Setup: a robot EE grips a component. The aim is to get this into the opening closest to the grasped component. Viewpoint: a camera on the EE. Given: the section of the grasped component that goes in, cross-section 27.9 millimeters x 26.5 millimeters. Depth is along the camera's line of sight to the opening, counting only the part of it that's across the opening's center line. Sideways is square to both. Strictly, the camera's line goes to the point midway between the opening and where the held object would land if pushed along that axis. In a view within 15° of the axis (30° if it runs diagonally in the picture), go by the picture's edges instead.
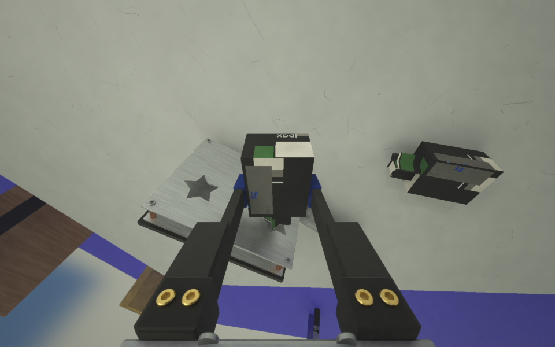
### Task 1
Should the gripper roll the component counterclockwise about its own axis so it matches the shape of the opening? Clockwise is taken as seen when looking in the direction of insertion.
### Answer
No

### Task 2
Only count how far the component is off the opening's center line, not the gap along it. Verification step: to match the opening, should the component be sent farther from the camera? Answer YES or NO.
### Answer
YES

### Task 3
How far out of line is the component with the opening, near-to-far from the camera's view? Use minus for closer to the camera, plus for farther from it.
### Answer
-5.3 mm

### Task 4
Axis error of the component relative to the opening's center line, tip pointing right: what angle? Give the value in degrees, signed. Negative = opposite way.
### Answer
22
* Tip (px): (277, 217)
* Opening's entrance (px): (275, 221)
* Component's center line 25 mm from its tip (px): (277, 199)
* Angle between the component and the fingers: 73 degrees
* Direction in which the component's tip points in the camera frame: [0.00, 0.77, 0.64]
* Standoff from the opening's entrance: 13.1 mm
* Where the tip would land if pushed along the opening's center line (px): (272, 224)
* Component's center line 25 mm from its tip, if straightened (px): (288, 203)
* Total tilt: 23 degrees
